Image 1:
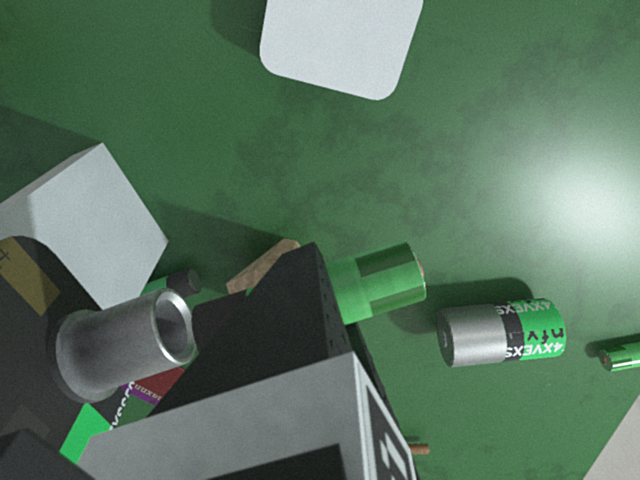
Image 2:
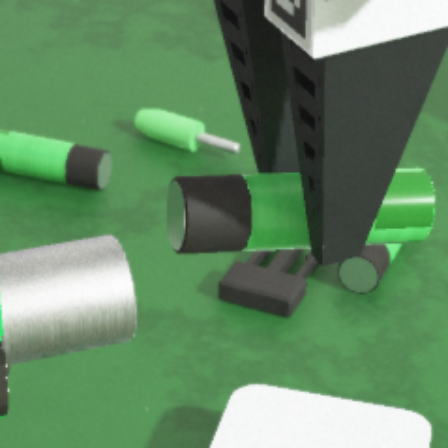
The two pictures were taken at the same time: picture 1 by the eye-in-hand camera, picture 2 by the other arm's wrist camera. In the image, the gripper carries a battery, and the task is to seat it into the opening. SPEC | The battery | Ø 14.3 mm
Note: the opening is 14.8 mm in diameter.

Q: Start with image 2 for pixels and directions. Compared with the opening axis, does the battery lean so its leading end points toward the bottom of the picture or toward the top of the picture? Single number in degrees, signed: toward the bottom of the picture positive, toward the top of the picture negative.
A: -7
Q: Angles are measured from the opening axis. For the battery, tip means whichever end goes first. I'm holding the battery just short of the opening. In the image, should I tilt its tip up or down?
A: Down
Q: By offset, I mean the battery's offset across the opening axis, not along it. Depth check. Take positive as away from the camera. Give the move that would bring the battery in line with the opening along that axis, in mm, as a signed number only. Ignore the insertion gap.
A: +4.3
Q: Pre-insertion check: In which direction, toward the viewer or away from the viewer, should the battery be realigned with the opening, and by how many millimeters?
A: Away from the viewer, 4.3 mm
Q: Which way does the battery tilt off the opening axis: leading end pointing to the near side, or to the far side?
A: far side
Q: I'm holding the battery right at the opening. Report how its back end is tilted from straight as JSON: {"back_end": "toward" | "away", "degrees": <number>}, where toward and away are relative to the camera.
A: {"back_end": "toward", "degrees": 2}
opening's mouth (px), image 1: (176, 324)
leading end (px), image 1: (203, 335)
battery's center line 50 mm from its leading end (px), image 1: (414, 268)
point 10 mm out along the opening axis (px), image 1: (211, 312)
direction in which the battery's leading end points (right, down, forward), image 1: [-0.95, 0.30, 0.01]
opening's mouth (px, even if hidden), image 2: (120, 288)
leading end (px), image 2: (175, 215)
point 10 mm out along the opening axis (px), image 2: (169, 279)
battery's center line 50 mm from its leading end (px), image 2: (420, 205)
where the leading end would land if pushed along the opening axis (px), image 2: (115, 226)
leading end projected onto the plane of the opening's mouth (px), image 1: (157, 351)
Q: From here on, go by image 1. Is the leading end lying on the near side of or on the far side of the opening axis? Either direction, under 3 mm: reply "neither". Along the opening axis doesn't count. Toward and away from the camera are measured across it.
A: near side
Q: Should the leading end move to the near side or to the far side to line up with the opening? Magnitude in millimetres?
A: far side, 11.3 mm
